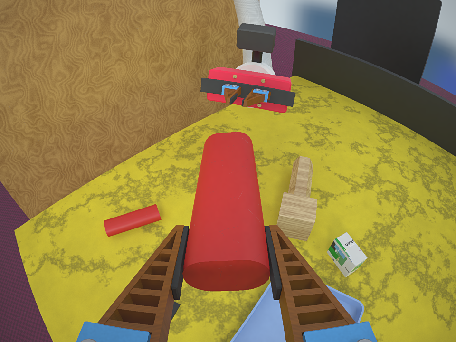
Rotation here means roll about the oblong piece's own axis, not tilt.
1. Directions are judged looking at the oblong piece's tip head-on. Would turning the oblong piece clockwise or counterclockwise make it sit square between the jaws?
counterclockwise
